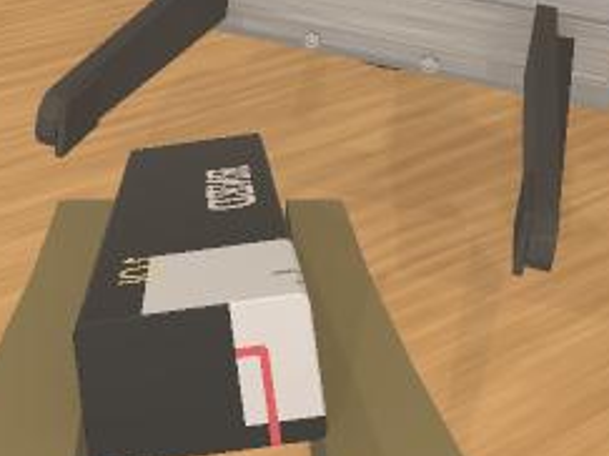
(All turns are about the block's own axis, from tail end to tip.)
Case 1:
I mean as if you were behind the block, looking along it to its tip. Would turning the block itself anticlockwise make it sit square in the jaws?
No
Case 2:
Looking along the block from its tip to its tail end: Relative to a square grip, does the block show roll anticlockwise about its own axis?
No
